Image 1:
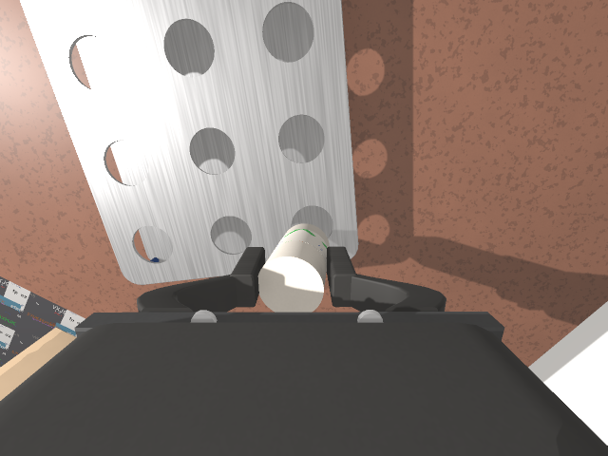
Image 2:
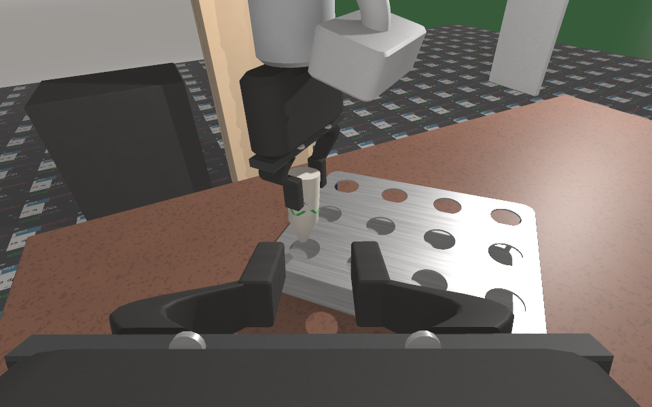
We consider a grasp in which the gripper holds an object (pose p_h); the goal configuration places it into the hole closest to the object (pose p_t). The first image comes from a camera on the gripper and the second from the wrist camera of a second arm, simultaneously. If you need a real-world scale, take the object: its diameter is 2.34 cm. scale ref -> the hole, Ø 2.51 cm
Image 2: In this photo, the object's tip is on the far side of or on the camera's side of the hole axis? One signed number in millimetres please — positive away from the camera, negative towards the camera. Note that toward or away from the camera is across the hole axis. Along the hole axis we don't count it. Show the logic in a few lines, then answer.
Image 2: tip at (302, 240), hole at (304, 248)
Image 1: tip at (310, 232), hole at (312, 226)
Let g be the gap along the axis, d the offset away from image 2's camera, and s the offset to the right in image 2
s ≈ -0.8 mm
In image 2 it looks 6.6 mm out along the axis: 0.73 g + 0.68 d = 6.6
In image 1 it looks -1.2 mm across the axis (right is positive): -0.85 d - 0.52 s = -1.2
Solving: g = 7.3 mm, d = 1.9 mm
So: 1.9
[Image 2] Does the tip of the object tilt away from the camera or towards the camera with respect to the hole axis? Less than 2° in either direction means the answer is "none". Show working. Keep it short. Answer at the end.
Tip at (302, 240)
50 mm back along its center line: (304, 184)
If it were straight, that would be at (297, 188)
The difference has a component of 4.0 px away from the camera
At about 0.74 px/mm, that's 4.0 / 0.74 = 5.4 mm
Its back end leans asin(5.4 / 50) = 6° that way, so its tip points towards the camera
So: Towards
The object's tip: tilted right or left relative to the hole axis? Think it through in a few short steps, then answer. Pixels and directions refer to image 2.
Tip at (302, 240)
50 mm back along its center line: (304, 184)
If it were straight, that would be at (297, 188)
The difference has a component of 6.7 px right
At about 1.38 px/mm, that's 6.7 / 1.38 = 4.9 mm
Its back end leans asin(4.9 / 50) = 6° that way, so its tip points left
So: Left
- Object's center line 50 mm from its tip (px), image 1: (294, 274)
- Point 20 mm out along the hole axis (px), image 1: (313, 237)
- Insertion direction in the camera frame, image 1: [0.01, -0.28, 0.96]
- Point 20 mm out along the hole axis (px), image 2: (302, 229)
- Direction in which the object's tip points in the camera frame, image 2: [-0.05, 0.87, 0.48]
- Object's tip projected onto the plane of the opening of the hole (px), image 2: (303, 247)
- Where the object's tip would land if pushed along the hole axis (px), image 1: (310, 228)
